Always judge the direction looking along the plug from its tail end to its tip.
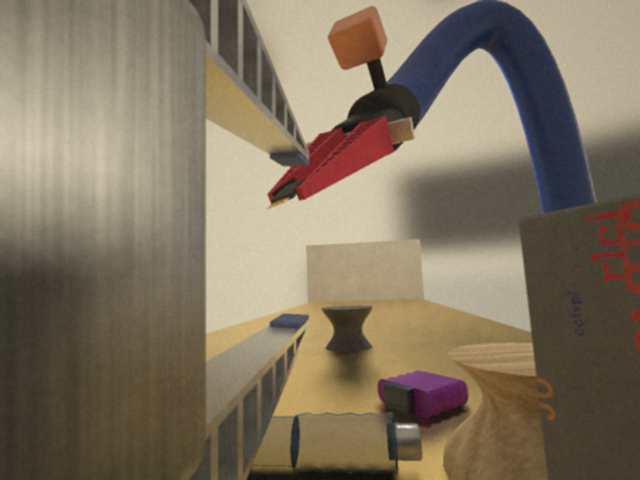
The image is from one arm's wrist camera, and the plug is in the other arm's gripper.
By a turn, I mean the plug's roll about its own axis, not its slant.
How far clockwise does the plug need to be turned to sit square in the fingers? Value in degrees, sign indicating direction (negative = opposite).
-9
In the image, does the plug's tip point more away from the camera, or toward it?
toward
